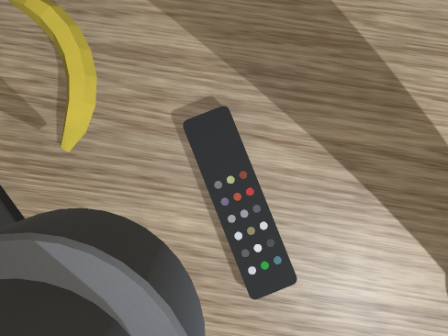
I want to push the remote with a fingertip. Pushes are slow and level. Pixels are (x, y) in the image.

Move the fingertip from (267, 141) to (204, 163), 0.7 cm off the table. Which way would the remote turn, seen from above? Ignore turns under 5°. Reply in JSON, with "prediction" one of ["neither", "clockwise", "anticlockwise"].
{"prediction": "anticlockwise"}
